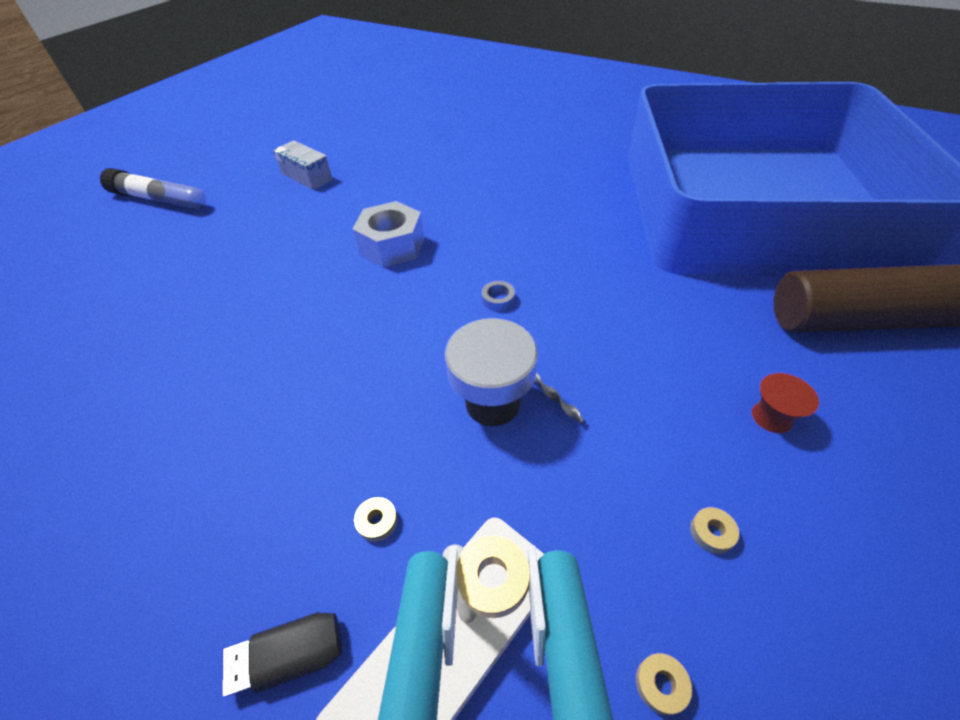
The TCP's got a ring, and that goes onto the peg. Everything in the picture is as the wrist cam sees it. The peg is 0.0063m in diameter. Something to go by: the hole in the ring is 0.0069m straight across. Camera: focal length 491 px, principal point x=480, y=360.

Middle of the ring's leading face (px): x=493, y=579
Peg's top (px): x=454, y=556
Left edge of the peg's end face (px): x=442, y=558
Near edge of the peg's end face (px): x=456, y=568
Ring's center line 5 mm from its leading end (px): x=492, y=572
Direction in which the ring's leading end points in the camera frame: [0.08, 0.65, 0.76]
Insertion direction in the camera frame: [0.04, 0.65, 0.76]
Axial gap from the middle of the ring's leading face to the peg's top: 12.0 mm
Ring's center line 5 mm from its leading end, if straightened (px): x=493, y=572
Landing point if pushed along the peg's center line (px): x=494, y=594
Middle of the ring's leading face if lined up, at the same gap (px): x=450, y=539

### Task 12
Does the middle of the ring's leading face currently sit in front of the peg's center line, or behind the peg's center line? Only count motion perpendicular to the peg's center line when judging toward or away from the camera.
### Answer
In front

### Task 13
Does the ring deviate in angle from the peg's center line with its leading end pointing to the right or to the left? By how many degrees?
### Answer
3° right
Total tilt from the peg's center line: 3°
